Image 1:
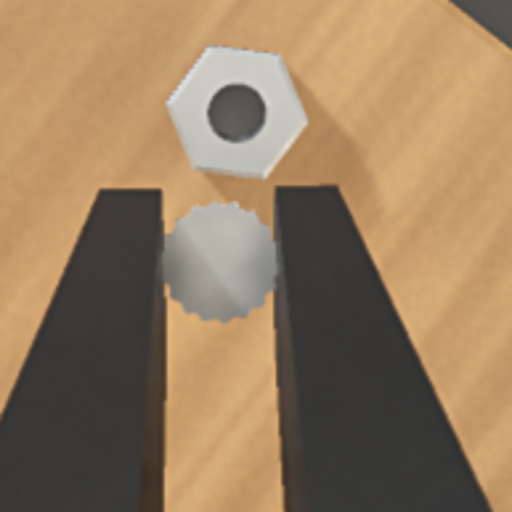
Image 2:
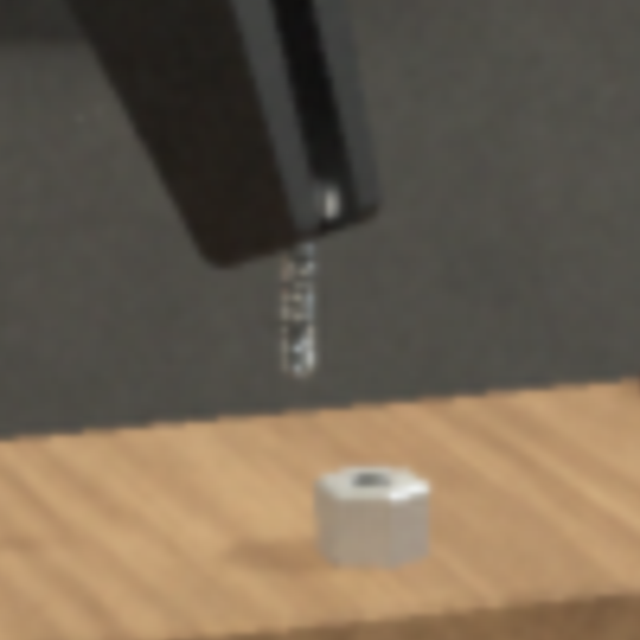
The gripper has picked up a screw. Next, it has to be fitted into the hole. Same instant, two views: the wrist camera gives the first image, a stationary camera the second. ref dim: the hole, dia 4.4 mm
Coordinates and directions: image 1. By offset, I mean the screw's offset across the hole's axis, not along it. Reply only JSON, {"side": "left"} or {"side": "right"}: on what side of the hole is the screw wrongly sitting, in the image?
{"side": "left"}

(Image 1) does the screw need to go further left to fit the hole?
no

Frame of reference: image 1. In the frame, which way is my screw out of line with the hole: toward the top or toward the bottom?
bottom

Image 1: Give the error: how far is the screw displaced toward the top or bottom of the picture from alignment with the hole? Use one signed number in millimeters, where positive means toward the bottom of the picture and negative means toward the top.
+8.7 mm

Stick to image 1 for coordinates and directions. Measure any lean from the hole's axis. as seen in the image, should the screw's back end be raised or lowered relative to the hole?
it should be lowered.

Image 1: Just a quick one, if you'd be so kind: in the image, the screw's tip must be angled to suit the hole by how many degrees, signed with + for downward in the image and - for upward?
-3°

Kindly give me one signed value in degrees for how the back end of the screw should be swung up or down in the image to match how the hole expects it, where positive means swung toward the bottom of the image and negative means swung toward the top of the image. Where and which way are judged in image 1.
+3°
